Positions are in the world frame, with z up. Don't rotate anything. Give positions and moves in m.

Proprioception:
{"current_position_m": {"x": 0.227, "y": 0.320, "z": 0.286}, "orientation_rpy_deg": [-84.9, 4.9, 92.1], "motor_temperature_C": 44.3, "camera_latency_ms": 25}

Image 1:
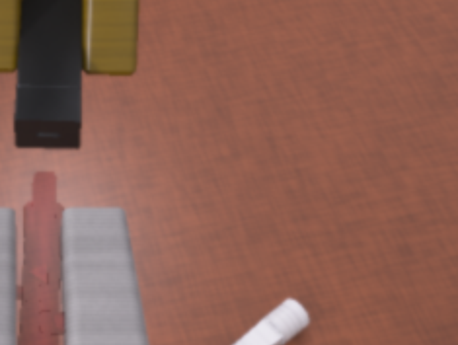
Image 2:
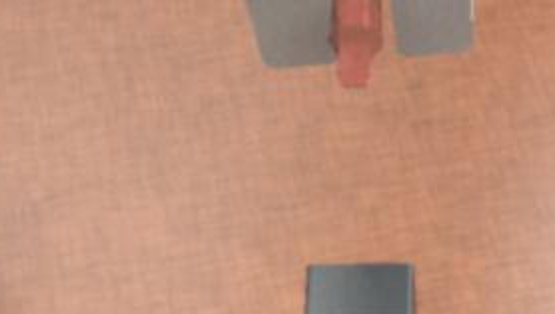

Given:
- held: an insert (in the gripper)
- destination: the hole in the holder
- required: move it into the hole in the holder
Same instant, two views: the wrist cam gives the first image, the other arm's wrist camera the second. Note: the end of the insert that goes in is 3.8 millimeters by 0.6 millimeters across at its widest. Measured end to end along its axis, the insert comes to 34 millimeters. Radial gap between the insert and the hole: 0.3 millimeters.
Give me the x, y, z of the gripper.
{"x": 0.227, "y": 0.320, "z": 0.286}
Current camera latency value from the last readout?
25 ms
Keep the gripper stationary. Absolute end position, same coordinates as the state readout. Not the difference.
{"x": 0.227, "y": 0.320, "z": 0.286}
